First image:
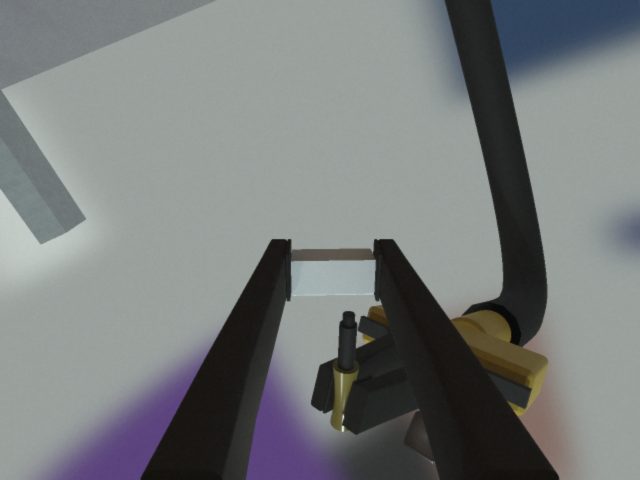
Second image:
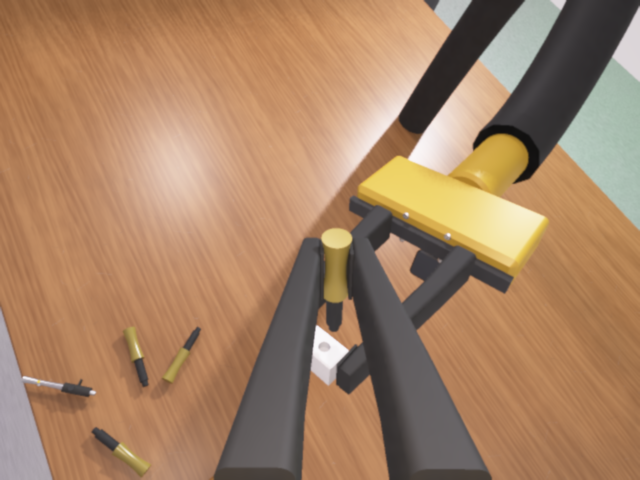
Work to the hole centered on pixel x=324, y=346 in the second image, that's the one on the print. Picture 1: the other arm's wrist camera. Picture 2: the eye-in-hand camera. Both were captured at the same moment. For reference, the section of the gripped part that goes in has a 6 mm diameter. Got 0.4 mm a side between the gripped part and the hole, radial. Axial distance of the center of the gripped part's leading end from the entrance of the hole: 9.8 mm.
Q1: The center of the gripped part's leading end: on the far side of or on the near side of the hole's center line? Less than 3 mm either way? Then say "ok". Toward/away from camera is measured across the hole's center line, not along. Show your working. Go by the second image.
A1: The second image: tip at [333, 327], hole at [324, 346]
The first image: tip at [348, 313], hole at [348, 288]
Let g be the gap along the axis, d the offset away from the second image's camera, and s the offset to the right in the second image
s ≈ 4.3 mm
In the second image it looks 10.3 mm out along the axis: 0.56 g + 0.83 d - 0.01 s = 10.3
In the first image it looks 12.0 mm out along the axis: 0.9 g + 0.36 d + 0.23 s = 12.0
Solving: g = 9.9 mm, d = 5.8 mm
Answer: Far side
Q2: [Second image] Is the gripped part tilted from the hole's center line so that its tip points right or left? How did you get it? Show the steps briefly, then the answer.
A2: Tip at [333, 327]
50 mm back along its center line: [335, 262]
If it were straight, that would be at [340, 262]
The difference has a component of 4.1 px left
At about 2.16 px/mm, that's 4.1 / 2.16 = 1.9 mm
Its tail end leans asin(1.9 / 50) = 2° that way, so its tip points right
Answer: Right
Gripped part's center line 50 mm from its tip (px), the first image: [344, 398]
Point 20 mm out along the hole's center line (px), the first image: [347, 324]
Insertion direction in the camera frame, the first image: [0.00, -0.95, -0.32]
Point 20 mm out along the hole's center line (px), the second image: [325, 324]
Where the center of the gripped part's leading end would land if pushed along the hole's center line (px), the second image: [332, 338]
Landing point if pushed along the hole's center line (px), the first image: [349, 295]
